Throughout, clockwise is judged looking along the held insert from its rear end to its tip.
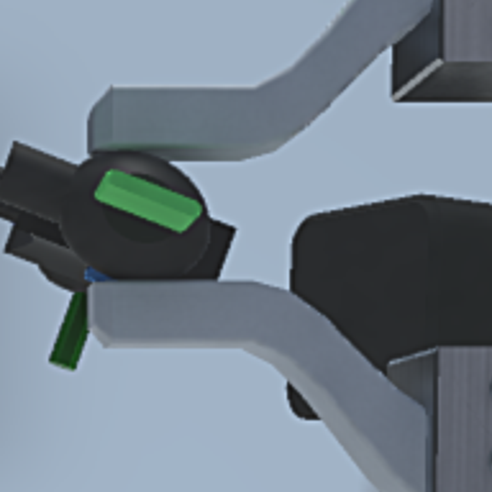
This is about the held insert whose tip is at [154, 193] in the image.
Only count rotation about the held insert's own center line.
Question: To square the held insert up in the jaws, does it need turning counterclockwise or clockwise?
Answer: clockwise

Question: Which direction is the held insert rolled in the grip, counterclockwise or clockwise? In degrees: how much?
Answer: counterclockwise, 21 degrees
